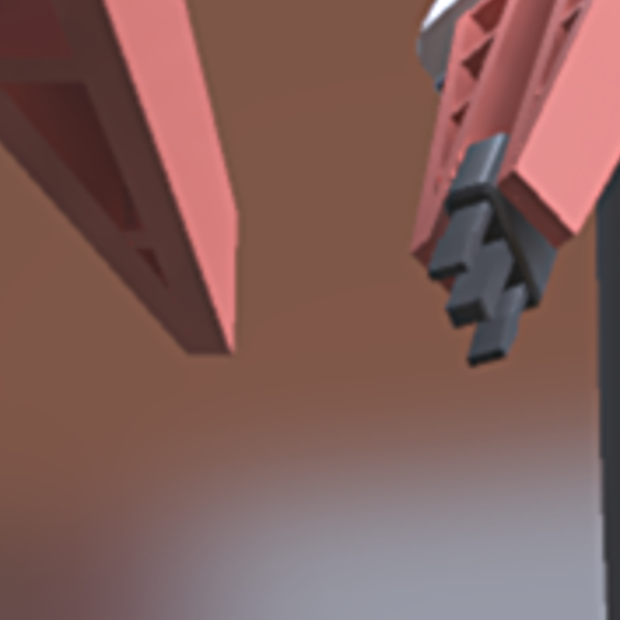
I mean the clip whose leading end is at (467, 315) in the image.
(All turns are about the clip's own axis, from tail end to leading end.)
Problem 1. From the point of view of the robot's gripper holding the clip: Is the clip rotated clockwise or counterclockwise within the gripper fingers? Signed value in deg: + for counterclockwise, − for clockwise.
21
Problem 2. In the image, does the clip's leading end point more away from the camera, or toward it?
Toward
